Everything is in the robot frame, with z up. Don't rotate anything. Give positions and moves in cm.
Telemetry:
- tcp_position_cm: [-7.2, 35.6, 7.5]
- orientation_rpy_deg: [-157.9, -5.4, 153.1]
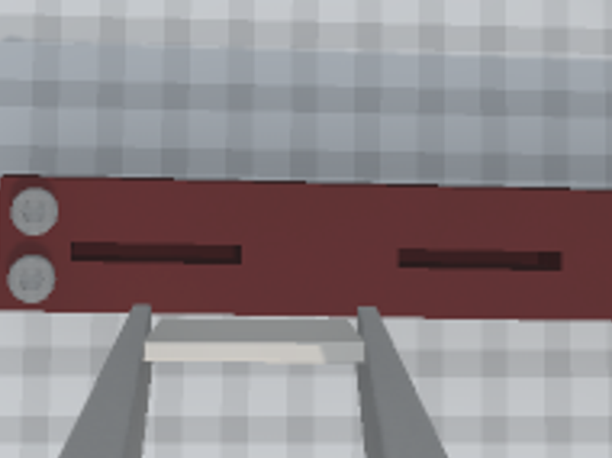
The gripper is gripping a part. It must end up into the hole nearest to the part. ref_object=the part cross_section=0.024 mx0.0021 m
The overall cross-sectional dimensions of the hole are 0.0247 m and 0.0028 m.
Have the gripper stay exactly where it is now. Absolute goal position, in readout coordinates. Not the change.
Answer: [-7.2, 35.6, 7.5]
